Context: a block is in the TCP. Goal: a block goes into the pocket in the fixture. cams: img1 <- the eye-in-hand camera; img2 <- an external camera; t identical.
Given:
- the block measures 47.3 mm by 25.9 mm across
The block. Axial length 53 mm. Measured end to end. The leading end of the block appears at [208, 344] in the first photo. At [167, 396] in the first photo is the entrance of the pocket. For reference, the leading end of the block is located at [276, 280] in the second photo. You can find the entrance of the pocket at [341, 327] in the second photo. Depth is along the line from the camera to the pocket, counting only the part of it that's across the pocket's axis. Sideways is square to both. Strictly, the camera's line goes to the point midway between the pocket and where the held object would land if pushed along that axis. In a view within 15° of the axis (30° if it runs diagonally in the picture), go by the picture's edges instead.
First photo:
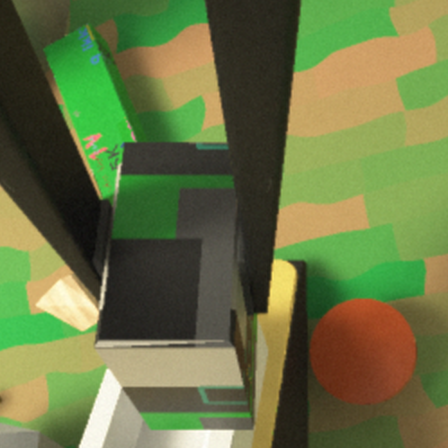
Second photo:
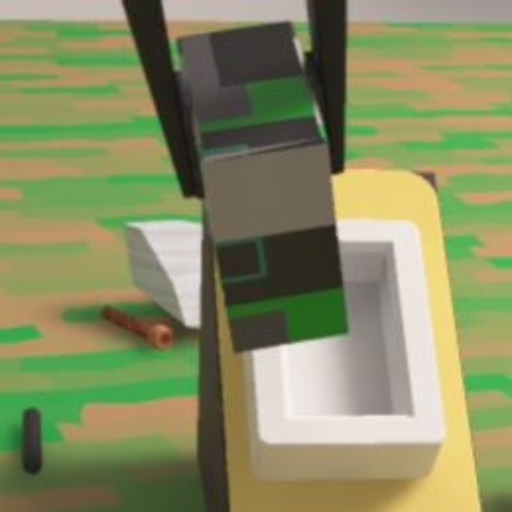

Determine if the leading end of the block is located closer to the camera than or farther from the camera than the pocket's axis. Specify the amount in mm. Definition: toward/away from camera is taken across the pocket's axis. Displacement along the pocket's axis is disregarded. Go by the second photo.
5.5 mm closer
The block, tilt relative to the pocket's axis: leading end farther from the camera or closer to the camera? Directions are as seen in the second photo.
closer
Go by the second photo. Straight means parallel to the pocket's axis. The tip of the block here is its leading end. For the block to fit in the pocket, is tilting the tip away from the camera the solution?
Yes
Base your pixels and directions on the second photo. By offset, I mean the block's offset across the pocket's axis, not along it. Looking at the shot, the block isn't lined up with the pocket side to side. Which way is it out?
Left
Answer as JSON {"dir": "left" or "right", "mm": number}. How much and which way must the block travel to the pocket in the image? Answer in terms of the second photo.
{"dir": "right", "mm": 17.2}
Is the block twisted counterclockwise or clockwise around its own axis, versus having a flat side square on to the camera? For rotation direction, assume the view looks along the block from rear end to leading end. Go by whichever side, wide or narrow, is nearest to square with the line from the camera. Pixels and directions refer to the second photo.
counterclockwise
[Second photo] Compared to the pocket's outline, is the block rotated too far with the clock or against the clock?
against
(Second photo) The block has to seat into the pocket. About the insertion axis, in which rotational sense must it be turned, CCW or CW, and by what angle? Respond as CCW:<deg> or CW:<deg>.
CW:4
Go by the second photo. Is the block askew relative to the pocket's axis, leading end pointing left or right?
right
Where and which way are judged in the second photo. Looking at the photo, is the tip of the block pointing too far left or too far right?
It's pointing too far right.
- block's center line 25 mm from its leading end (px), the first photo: [194, 301]
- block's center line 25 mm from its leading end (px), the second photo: [264, 193]
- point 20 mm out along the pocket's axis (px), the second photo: [352, 279]
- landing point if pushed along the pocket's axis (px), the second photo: [268, 331]
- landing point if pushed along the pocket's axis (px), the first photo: [227, 391]
